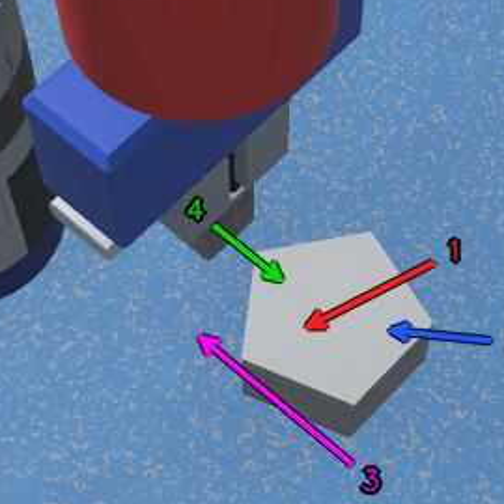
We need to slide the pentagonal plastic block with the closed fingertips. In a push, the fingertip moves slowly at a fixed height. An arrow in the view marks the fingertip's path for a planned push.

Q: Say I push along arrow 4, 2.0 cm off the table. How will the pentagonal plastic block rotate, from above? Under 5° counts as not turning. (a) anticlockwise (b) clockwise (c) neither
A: c

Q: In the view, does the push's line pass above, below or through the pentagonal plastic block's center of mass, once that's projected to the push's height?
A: Through it

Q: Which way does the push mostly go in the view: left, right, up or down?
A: right
